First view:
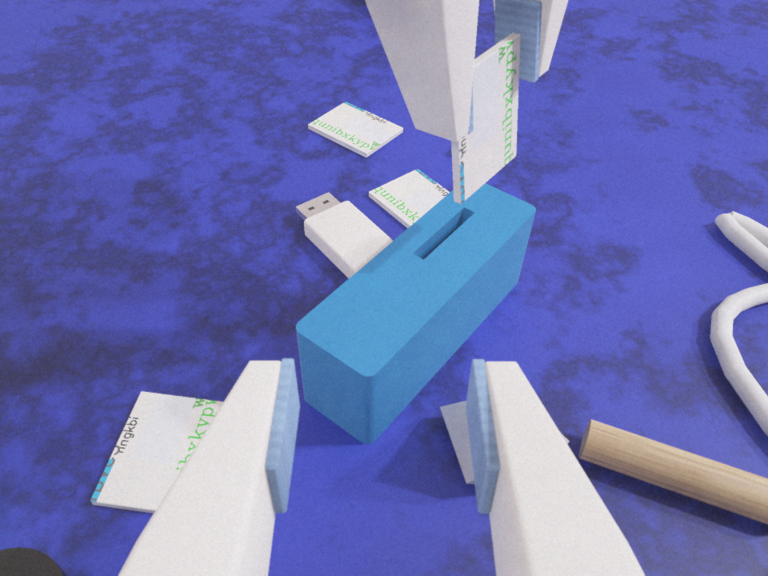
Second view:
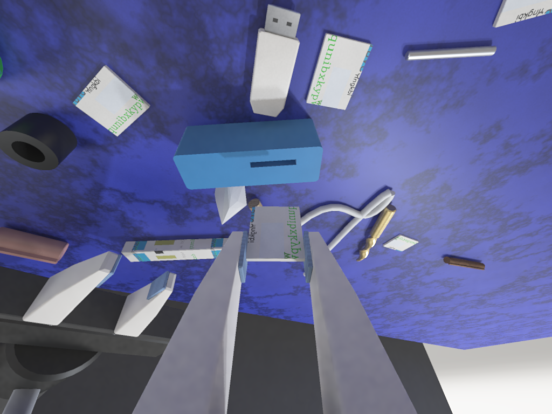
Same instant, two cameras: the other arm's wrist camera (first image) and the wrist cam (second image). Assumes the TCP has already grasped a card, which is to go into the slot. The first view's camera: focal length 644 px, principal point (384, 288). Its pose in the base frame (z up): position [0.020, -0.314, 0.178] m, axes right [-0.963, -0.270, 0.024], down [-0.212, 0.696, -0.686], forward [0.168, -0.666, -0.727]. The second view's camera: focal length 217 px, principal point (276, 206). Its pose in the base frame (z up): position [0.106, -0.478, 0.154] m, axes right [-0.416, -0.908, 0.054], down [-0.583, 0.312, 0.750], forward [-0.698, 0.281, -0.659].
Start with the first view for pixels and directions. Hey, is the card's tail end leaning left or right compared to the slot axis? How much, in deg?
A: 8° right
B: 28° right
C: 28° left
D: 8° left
D
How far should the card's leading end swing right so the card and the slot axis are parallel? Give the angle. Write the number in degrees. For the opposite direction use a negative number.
-8
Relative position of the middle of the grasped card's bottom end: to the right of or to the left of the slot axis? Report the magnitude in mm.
9 mm right
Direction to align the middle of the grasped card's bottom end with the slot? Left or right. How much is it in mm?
9 mm left
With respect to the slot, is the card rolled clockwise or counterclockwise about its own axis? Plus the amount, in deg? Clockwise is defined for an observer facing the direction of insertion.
2° clockwise
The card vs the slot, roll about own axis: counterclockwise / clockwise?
clockwise
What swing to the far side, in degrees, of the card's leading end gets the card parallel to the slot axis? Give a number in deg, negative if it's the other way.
1
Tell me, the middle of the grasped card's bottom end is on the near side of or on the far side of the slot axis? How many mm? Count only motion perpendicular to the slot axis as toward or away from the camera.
5 mm to the near side
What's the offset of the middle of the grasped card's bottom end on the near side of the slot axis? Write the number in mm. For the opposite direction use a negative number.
5
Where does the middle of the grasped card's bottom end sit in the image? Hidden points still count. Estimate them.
(486, 178)
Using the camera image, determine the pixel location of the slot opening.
(444, 232)
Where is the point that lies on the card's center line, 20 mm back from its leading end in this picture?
(485, 105)
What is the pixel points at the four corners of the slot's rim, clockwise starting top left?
(412, 253), (464, 207), (475, 212), (423, 259)
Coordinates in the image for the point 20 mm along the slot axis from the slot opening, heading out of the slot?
(451, 174)
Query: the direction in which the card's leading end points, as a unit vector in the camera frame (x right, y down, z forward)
[0.11, 0.71, 0.69]
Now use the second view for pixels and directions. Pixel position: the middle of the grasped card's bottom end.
(275, 207)
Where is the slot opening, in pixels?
(273, 163)
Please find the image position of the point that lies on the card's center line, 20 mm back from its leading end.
(275, 237)
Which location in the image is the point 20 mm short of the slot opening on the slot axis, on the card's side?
(275, 188)
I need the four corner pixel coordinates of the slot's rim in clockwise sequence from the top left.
(249, 162), (296, 159), (296, 164), (250, 167)
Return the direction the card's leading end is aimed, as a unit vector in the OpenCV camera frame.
[0.00, -0.66, 0.75]
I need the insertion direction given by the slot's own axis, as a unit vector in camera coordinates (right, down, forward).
[-0.05, -0.75, 0.66]
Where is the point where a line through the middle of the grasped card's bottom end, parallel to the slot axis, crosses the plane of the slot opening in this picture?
(273, 177)
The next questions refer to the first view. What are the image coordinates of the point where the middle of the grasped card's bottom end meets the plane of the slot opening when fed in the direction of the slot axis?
(473, 248)
